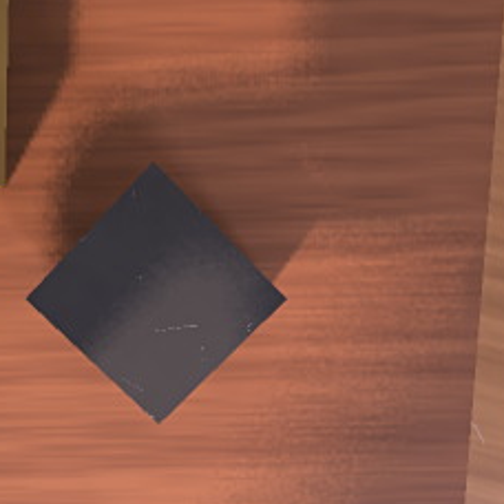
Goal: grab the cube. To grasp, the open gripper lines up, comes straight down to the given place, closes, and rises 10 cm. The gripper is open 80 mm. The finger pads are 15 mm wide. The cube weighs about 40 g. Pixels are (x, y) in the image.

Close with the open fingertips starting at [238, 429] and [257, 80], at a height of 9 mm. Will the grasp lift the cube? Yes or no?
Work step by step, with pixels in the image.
Way in: clear.
The fingers overlap it by 27 mm from their tips.
They meet a corner or a slope.
That's too steep for friction to hold.
Answer: No
